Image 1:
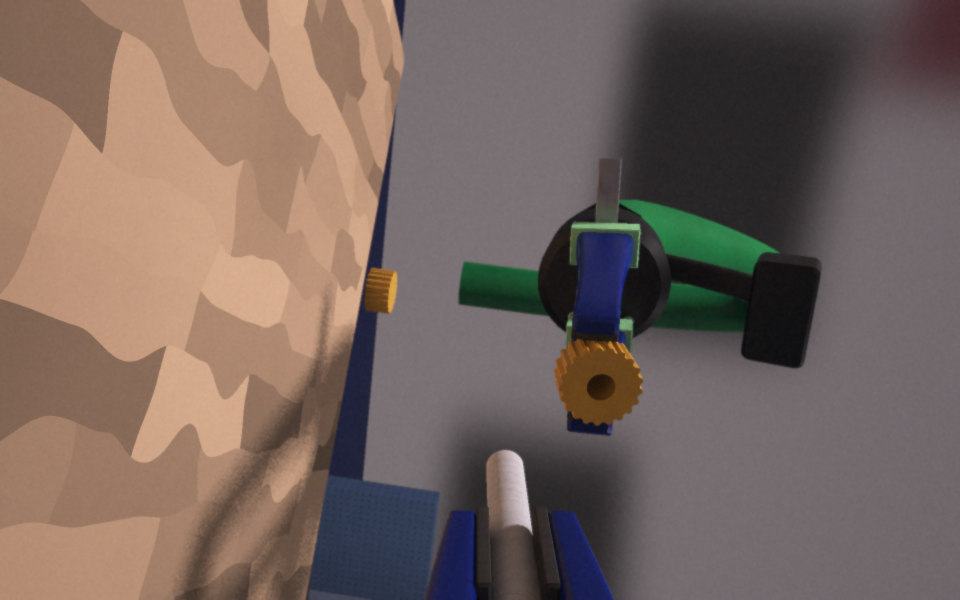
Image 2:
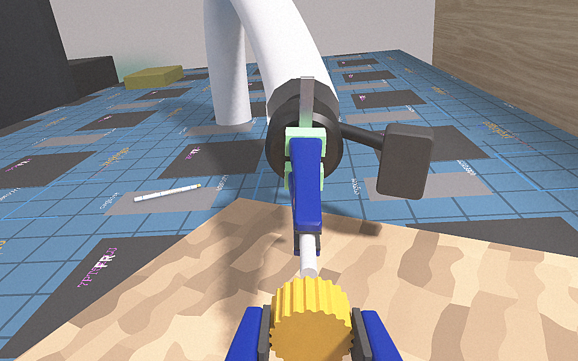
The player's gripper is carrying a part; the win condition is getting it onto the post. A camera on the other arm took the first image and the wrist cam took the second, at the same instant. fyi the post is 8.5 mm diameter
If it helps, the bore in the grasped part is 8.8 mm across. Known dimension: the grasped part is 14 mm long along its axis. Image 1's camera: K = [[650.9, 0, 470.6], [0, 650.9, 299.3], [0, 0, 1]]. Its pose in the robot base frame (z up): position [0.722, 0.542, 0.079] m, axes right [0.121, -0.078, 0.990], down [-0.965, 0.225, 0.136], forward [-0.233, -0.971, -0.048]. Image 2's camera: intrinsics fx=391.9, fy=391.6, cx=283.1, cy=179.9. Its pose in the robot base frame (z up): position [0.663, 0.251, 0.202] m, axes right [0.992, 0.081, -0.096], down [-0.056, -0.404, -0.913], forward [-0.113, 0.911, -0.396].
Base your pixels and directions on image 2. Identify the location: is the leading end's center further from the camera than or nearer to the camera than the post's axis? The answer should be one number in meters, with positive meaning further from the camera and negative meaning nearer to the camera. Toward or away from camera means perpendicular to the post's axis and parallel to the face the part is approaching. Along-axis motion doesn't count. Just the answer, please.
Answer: -0.0317
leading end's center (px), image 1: (601, 387)
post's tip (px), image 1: (504, 466)
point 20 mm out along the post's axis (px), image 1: (501, 426)
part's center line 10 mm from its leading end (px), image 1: (595, 374)
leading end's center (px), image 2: (309, 305)
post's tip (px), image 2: (308, 274)
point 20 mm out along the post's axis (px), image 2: (309, 305)
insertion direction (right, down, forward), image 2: [0.03, -0.47, 0.88]
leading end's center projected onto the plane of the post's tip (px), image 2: (306, 219)
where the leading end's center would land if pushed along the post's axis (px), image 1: (642, 476)
